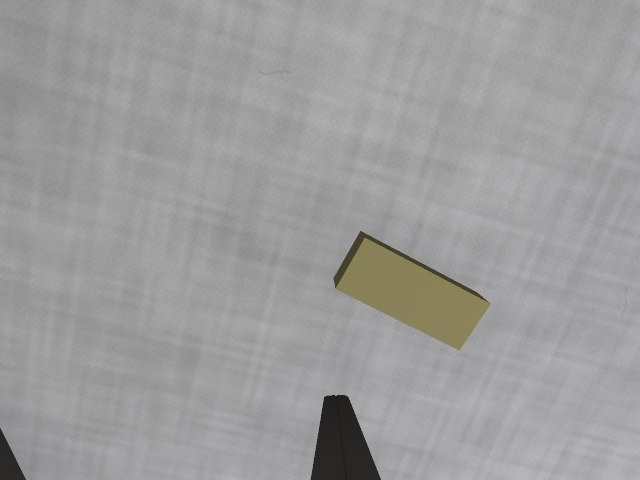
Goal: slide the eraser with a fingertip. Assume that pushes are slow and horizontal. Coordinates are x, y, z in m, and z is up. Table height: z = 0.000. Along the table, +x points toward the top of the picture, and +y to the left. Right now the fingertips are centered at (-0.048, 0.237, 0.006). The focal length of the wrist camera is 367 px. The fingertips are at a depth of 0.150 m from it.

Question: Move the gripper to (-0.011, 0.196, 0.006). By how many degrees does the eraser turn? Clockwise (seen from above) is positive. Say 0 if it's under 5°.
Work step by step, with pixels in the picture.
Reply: The push goes from (335, 401) to (441, 316).
In the picture, it goes mostly right.
The center of mass is at (409, 290).
The push's line passes below the center of mass.
Pushing right, below the center of mass, turns it counterclockwise.
Answer: -22

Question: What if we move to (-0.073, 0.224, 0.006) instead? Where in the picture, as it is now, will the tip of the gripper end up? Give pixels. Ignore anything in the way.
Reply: (365, 452)

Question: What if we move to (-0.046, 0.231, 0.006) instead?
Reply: (348, 395)
